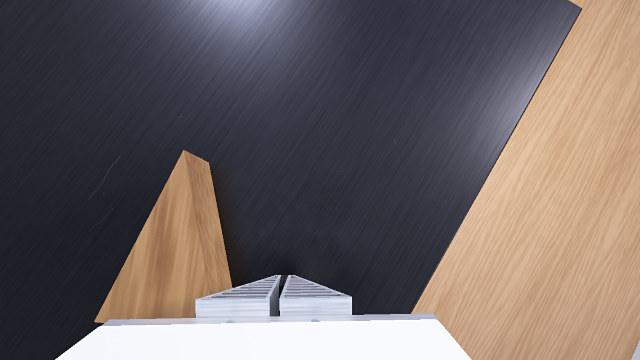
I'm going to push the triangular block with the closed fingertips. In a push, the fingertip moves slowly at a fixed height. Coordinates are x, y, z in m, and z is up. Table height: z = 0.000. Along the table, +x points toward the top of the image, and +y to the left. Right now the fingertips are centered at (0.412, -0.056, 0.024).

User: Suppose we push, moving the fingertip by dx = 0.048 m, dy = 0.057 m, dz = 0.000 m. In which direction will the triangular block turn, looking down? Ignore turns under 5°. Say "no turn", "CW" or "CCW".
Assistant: CCW

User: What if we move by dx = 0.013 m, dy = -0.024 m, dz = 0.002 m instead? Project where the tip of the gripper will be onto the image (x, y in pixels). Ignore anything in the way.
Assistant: (325, 266)

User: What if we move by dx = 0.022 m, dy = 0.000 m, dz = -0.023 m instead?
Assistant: (288, 246)

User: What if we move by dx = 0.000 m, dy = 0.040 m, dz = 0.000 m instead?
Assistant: (216, 289)
